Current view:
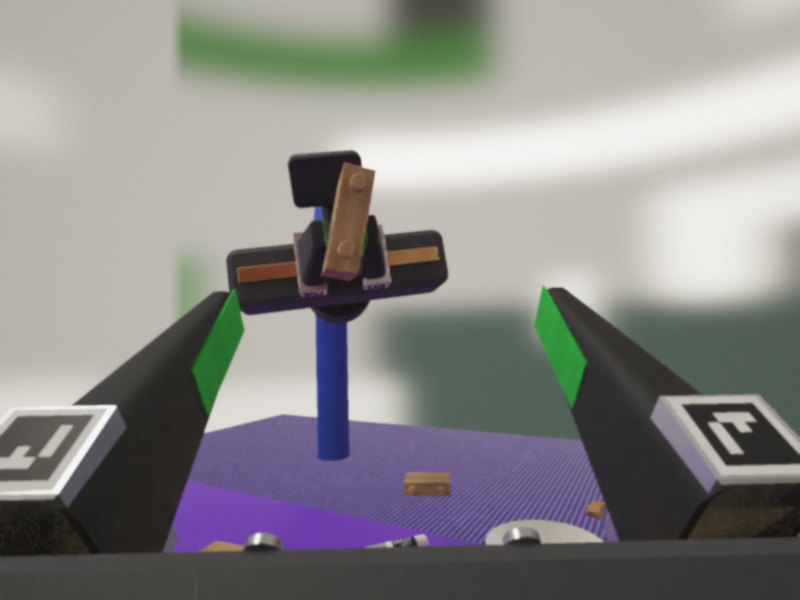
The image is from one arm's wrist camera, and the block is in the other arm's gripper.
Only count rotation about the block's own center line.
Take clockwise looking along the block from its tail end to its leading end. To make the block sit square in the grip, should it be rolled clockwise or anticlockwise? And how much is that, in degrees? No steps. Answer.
clockwise, 17°
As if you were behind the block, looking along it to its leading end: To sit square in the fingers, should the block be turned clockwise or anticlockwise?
clockwise
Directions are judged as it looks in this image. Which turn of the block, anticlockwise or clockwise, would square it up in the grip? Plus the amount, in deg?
anticlockwise, 17°
